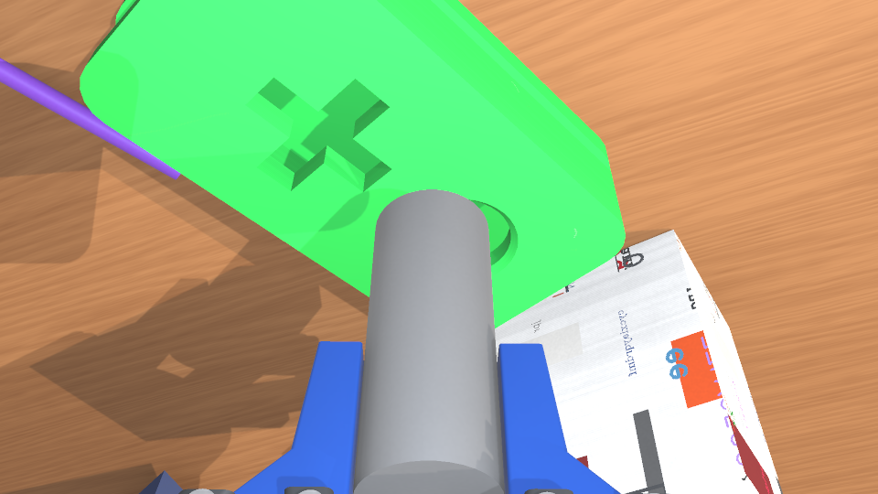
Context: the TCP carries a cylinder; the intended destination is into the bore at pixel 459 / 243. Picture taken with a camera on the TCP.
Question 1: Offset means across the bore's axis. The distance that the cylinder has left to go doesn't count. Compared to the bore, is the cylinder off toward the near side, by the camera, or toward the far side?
Toward the near side, 18.1 mm.
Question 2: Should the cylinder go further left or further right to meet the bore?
right
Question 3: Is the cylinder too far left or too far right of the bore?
left
